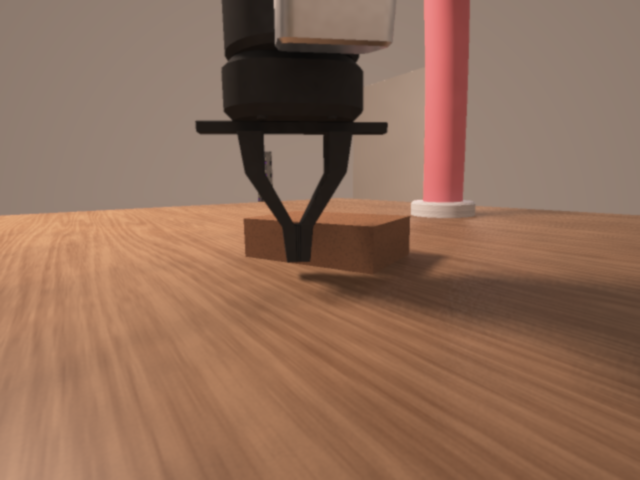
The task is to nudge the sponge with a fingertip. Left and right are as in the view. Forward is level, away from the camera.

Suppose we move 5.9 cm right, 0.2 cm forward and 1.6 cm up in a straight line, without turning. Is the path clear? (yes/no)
no
